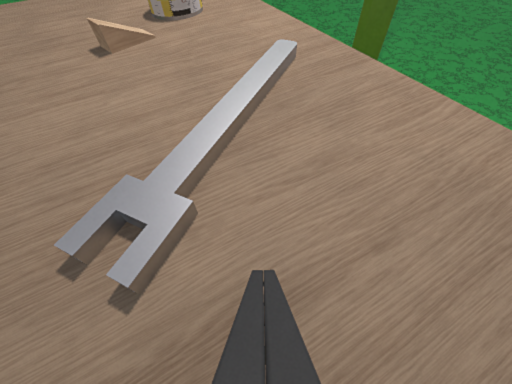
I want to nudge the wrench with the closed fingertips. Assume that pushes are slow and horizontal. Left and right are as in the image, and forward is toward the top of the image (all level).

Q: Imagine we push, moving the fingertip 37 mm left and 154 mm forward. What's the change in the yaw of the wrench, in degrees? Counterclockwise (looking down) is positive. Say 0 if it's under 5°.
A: 0
